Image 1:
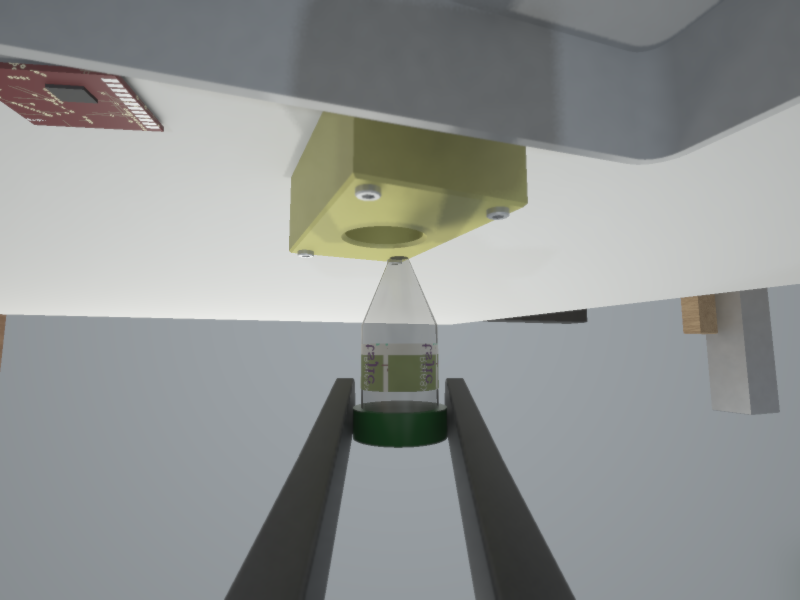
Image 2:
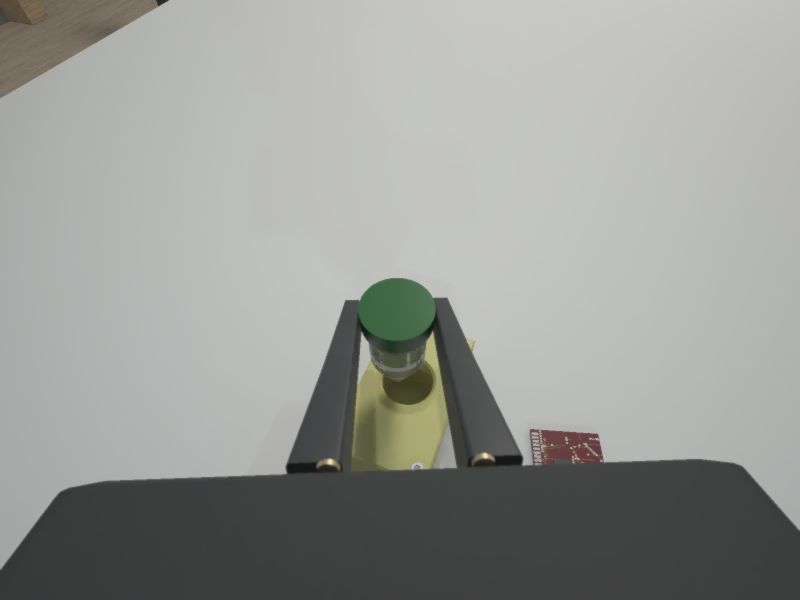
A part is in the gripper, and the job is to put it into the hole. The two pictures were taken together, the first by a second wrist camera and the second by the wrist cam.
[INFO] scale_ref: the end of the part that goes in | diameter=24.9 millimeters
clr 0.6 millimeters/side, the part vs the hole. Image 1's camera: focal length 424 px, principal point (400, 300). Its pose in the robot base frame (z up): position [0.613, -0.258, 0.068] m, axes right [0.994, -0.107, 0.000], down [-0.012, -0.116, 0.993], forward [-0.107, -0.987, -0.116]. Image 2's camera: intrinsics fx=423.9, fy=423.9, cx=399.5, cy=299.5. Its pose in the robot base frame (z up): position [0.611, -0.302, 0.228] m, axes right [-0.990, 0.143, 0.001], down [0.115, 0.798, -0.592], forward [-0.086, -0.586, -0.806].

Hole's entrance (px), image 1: (384, 238)
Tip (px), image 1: (398, 257)
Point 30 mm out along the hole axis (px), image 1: (383, 327)
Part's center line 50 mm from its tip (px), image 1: (399, 412)
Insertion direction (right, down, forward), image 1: [0.00, -0.99, 0.12]
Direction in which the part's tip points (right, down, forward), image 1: [-0.01, -0.99, 0.11]
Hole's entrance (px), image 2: (407, 379)
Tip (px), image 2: (398, 375)
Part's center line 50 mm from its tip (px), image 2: (397, 318)
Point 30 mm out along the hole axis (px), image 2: (408, 350)
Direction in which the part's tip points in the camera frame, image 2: [0.01, 0.60, 0.80]
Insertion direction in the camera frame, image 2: [0.00, 0.59, 0.81]
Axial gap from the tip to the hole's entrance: 6.9 mm
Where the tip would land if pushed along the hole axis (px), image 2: (398, 381)
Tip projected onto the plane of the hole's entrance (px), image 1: (398, 237)
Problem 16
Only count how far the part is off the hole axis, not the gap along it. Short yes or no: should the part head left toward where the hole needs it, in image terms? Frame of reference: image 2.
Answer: No
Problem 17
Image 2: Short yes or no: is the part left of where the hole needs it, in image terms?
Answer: Yes
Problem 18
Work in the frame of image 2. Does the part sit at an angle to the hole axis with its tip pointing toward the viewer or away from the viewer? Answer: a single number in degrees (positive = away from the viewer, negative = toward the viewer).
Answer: -0.5
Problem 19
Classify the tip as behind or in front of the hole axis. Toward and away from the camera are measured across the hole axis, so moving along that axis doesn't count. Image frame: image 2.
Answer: In front
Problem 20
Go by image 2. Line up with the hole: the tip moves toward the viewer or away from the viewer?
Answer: Away
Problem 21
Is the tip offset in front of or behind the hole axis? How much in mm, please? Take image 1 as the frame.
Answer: In front, 1.2 mm
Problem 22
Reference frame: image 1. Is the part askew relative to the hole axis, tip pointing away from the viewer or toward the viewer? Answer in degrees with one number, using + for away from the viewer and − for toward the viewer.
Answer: -0.5
